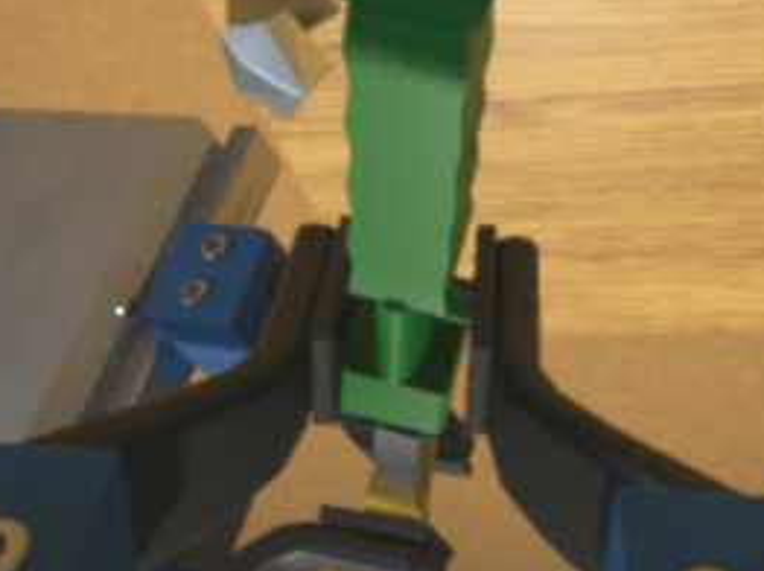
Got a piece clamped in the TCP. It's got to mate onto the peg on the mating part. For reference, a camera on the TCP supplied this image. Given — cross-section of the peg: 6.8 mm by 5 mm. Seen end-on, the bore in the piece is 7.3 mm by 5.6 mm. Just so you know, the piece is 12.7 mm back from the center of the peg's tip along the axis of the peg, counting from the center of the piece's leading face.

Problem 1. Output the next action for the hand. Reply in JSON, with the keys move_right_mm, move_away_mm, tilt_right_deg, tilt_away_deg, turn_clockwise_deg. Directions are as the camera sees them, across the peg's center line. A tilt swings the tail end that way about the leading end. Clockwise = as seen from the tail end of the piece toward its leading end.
{"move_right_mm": 0.0, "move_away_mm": 0.2, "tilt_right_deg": 0, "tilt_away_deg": -6, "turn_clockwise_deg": 0}
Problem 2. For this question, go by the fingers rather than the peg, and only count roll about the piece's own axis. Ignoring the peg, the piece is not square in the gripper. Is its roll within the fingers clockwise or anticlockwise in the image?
Clockwise
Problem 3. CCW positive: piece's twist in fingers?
-10°
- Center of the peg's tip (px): (405, 403)
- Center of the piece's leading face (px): (407, 365)
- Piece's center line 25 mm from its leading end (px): (414, 230)
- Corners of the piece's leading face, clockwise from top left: (375, 299), (471, 323), (442, 437), (338, 410)
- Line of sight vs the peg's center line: 17°
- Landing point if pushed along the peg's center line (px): (405, 405)
